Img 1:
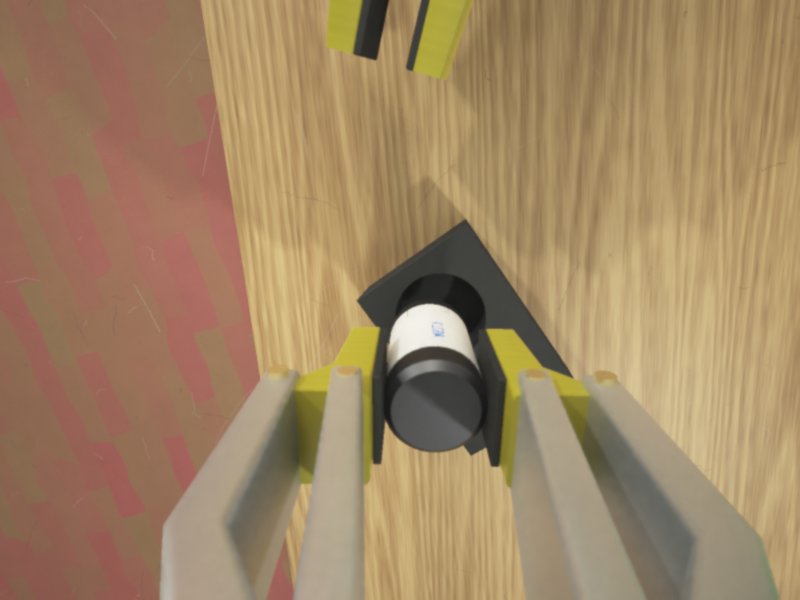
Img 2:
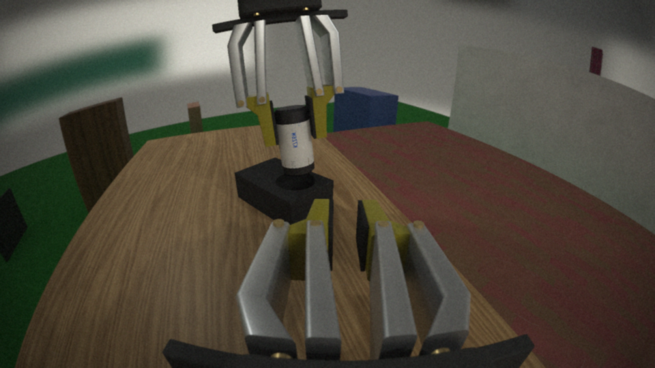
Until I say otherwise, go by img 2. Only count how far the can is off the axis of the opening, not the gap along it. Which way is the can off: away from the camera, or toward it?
away
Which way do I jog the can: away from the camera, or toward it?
toward
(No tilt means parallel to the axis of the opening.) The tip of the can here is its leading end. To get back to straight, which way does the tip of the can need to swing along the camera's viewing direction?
Away from the camera
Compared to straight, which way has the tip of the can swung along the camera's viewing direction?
Toward the camera
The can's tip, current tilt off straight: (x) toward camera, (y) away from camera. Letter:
x
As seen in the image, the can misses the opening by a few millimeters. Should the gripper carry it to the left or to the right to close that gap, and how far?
To the left, 3.3 mm
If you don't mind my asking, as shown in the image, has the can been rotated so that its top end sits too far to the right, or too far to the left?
Its top end sits 6° too far to the left.
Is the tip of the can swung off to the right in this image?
Yes.
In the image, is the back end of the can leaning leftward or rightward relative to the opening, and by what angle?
Leftward, 6°
